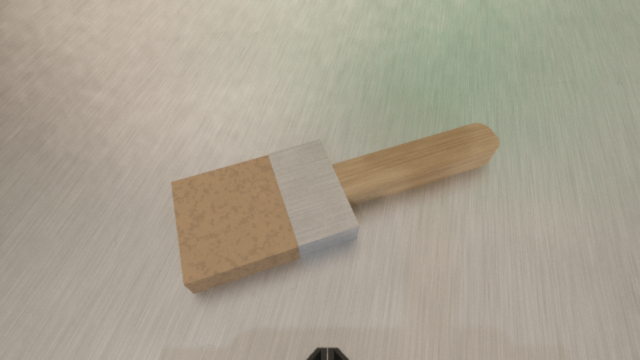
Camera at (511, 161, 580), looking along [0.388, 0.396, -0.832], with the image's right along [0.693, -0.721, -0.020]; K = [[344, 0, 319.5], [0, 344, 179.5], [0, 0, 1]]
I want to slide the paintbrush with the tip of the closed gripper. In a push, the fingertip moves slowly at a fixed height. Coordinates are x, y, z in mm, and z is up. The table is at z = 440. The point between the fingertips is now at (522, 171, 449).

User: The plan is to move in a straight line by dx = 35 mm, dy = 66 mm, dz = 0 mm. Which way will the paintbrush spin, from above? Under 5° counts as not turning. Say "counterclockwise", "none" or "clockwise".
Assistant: clockwise
